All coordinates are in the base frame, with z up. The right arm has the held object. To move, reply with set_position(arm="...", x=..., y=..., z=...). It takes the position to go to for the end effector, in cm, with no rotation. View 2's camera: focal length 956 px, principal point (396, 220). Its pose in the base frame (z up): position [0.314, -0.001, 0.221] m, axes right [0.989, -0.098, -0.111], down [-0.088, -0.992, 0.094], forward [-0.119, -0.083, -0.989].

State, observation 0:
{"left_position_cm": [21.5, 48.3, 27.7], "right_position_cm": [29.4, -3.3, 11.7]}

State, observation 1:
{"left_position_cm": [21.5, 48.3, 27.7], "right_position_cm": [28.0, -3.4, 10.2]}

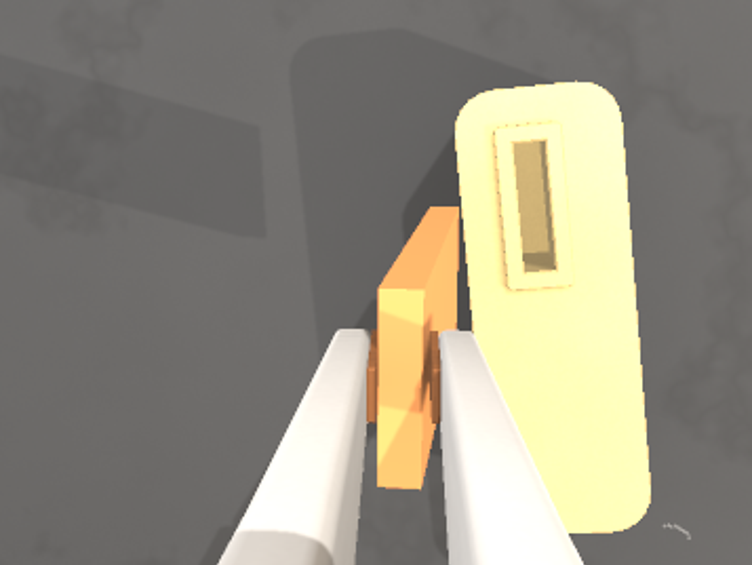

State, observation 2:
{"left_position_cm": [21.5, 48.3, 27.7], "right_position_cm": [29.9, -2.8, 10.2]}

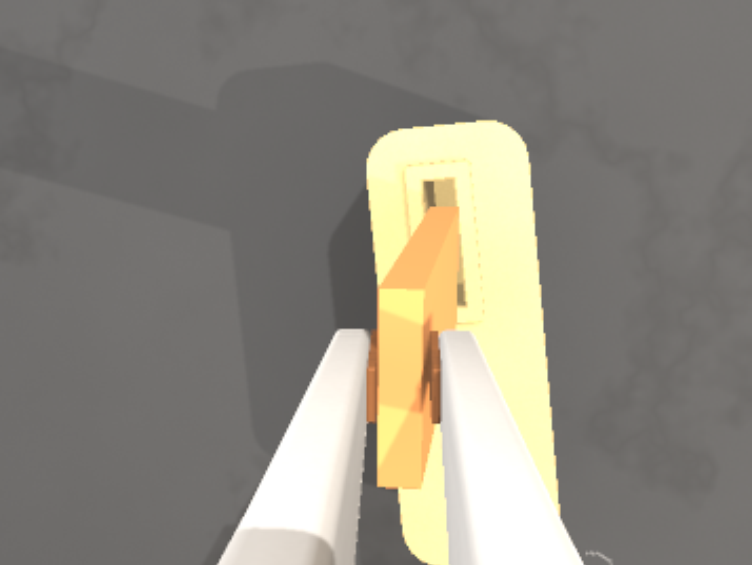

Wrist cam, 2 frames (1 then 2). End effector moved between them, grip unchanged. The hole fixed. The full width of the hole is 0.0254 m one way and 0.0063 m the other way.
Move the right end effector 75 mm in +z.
set_position(arm="right", x=29.9, y=-2.8, z=17.7)
